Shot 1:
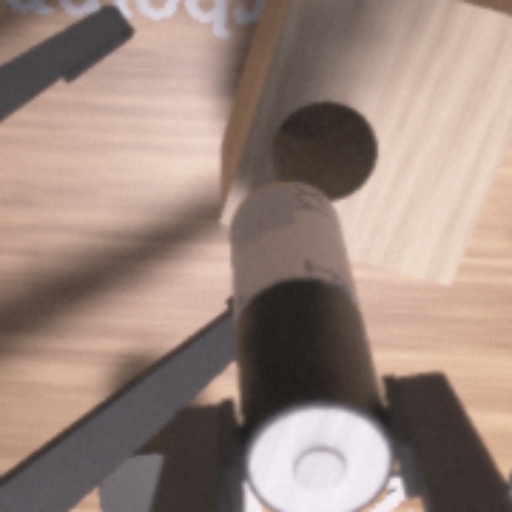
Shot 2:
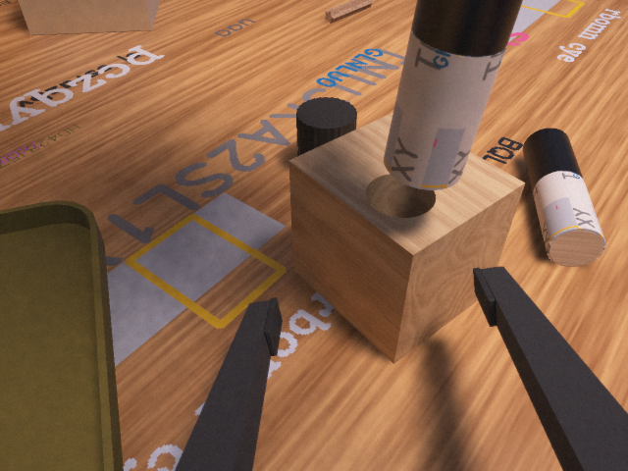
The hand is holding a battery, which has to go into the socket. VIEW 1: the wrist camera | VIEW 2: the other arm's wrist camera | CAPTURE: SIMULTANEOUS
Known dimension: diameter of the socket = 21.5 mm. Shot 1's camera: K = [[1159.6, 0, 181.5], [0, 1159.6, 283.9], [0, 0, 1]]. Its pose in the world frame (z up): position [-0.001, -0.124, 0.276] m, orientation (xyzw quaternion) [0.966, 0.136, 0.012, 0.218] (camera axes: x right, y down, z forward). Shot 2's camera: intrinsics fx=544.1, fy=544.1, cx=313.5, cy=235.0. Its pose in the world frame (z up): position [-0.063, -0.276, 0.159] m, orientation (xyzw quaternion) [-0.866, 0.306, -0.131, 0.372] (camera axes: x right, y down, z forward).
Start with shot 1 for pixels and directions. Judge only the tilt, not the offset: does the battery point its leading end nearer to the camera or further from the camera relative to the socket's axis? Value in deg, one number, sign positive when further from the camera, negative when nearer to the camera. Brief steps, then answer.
Leading end at [284, 231]
50 mm back along its center line: [307, 381]
If it were straight, that would be at [299, 358]
The difference has a component of 24.8 px further from the camera
At about 5.79 px/mm, that's 24.8 / 5.79 = 4.3 mm
Its back end leans asin(4.3 / 50) = 5° that way, so its leading end points nearer to the camera
Answer: -5

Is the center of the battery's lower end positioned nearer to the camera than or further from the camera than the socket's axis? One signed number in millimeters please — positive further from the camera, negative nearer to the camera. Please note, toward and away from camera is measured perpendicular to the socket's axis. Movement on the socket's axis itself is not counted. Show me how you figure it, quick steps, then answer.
Shot 1: leading end at [284, 231], socket at [324, 153]
Shot 2: leading end at [422, 165], socket at [400, 194]
Let g be the gap along the axis, d the offset away from shot 1's camera, and s the offset to the right in shot 1
s ≈ -10.2 mm
In shot 1 it looks 12.5 mm out along the axis: 0.33 g + 0.94 d + 0.06 s = 12.5
In shot 2 it looks 8.3 mm out along the axis: 0.78 g - 0.13 d + 0.61 s = 8.3
Solving: g = 19.8 mm, d = 7.0 mm
Answer: 7.0

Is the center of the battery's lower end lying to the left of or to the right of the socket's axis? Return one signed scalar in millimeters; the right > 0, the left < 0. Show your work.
Leading end at [284, 231], socket at [324, 153]
Gap along the axis ≈ 19.9 mm
Pushed straight in, it lands at [280, 194]
Its miss has a component of 50.7 px to the left
Scale that way ≈ 4.96 px/mm
Offset = 50.7 / 4.96 = 10.2 mm
Answer: -10.2

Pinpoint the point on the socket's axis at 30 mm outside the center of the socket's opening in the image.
[337, 207]

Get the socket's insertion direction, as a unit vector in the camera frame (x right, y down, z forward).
[0.04, -0.42, 0.90]

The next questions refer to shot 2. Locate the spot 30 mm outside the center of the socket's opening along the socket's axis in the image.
[412, 108]

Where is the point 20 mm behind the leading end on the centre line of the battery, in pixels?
[440, 99]

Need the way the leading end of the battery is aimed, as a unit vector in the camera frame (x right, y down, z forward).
[-0.08, 0.70, 0.70]

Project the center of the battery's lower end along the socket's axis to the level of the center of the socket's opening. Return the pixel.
[413, 221]

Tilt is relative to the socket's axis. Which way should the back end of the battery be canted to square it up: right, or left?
It should be canted left.

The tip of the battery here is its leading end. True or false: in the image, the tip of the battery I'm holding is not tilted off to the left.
False
